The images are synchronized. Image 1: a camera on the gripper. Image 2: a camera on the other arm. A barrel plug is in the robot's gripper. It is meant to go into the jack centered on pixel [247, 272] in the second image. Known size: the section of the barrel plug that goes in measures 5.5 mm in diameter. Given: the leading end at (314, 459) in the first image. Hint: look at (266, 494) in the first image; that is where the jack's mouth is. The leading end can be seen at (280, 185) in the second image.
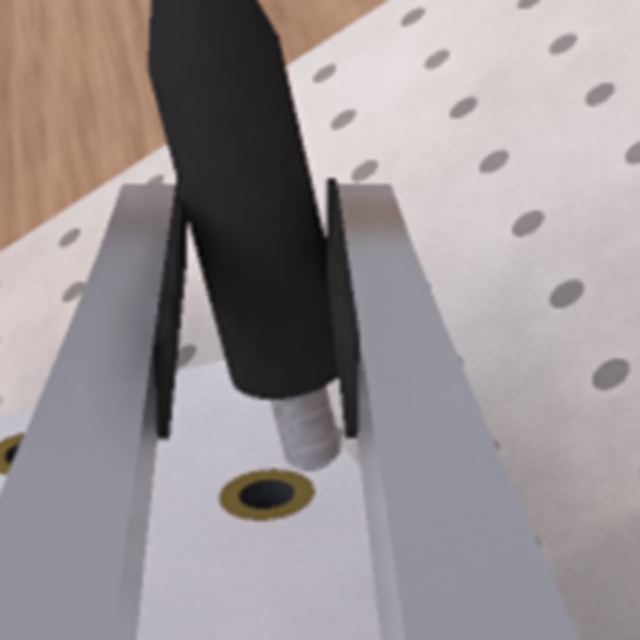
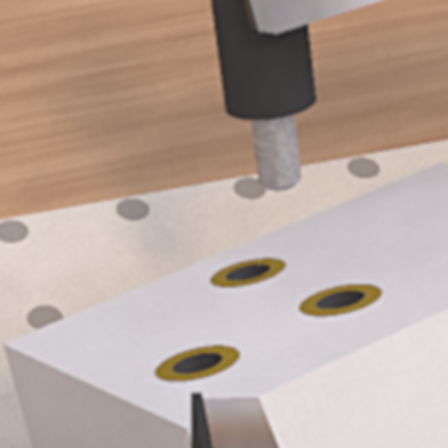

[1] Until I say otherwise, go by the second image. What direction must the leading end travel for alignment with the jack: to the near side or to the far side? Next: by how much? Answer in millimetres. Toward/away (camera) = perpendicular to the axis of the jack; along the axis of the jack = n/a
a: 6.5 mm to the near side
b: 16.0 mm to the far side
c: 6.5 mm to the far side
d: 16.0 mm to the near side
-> a
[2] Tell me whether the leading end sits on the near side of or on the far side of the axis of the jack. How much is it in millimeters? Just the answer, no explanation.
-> 6.5 mm to the far side
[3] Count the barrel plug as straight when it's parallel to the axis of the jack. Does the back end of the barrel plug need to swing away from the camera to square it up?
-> Yes
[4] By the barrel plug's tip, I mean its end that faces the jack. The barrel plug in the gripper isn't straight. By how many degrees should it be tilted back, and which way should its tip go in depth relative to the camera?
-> 6.3°, tip toward the camera
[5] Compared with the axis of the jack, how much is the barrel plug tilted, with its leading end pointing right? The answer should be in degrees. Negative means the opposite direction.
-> -4.9
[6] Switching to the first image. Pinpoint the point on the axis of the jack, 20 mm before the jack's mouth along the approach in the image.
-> (247, 321)
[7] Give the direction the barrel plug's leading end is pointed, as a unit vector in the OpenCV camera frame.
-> [0.20, 0.90, 0.39]
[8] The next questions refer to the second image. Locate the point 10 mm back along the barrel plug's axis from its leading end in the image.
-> (271, 111)
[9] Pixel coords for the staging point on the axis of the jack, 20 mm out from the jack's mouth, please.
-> (213, 121)
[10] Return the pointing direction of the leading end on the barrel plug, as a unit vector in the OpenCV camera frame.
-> [0.15, 0.89, 0.43]
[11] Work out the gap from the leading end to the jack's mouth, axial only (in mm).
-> 8.3
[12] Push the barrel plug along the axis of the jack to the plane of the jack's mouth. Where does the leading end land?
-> (294, 245)
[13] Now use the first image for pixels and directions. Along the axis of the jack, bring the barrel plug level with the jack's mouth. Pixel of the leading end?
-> (321, 530)
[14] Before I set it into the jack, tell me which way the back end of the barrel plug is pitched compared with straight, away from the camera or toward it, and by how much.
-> Toward the camera by 3.5°
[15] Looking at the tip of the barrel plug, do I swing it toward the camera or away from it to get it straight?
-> Toward
